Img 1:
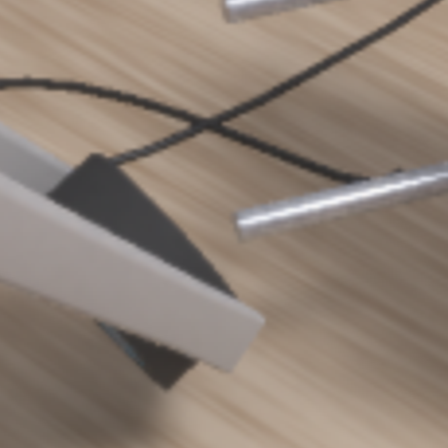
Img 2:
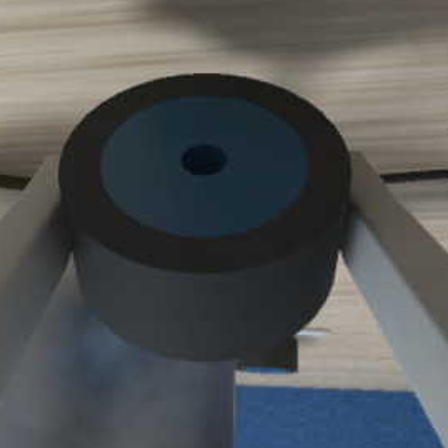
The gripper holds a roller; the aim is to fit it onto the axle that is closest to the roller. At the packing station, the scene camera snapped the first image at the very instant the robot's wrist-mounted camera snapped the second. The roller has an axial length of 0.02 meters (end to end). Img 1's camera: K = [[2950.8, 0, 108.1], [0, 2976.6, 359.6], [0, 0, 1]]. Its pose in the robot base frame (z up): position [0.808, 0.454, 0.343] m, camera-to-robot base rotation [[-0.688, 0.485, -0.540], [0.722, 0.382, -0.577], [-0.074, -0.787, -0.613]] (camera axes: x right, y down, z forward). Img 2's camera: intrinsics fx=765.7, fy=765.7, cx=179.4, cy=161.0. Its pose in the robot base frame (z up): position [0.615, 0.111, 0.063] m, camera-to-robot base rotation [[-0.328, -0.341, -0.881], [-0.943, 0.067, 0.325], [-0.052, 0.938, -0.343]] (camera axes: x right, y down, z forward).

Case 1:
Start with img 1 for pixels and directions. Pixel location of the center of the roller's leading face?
[170, 233]
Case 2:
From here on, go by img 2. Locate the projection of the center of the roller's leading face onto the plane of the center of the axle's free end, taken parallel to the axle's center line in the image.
[190, 267]
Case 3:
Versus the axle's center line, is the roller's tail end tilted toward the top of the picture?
Yes
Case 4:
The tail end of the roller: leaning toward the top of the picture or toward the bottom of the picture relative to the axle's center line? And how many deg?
28° up
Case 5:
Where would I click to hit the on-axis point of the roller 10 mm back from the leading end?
[204, 208]
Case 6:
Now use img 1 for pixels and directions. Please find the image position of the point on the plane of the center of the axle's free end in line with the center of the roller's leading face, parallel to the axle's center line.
[233, 218]
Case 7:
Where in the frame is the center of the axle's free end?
[237, 227]
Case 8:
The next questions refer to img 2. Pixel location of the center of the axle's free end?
[178, 262]
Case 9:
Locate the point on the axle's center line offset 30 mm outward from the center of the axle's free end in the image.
[219, 216]
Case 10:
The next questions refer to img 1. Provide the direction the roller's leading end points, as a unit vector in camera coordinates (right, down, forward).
[0.73, -0.68, 0.05]
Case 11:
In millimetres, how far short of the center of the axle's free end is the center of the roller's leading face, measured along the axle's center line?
11.8 mm
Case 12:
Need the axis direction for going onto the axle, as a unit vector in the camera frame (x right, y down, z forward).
[0.96, -0.23, 0.18]
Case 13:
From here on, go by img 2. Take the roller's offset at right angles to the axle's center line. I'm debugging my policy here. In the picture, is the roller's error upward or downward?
Downward
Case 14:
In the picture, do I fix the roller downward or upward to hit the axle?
Fix it upward in the picture.
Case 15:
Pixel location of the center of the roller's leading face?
[205, 252]
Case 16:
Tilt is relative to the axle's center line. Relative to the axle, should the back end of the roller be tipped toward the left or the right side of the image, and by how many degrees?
Toward the right side, 11 degrees
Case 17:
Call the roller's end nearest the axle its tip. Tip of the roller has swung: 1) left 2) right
2
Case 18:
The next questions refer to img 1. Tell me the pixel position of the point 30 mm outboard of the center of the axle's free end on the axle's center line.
[77, 265]
